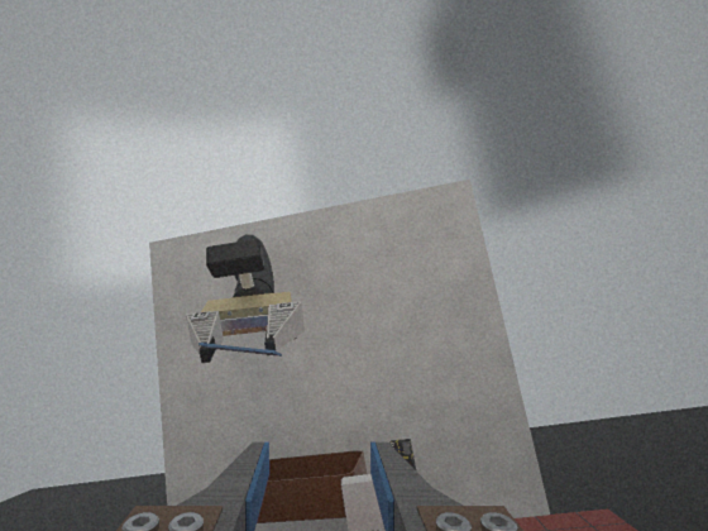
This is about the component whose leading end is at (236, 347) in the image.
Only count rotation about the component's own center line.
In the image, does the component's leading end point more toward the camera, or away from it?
Toward
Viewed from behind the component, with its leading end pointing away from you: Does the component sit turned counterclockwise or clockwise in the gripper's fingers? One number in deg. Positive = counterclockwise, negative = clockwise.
12
